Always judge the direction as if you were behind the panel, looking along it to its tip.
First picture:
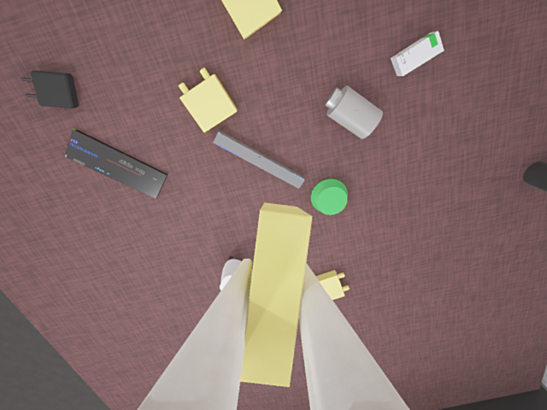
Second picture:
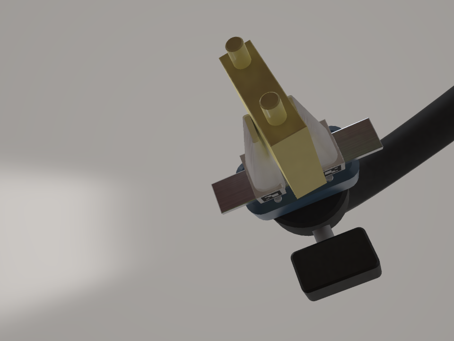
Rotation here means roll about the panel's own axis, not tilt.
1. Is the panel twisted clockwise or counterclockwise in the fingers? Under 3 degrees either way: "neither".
Clockwise
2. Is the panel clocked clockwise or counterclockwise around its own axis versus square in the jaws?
Clockwise
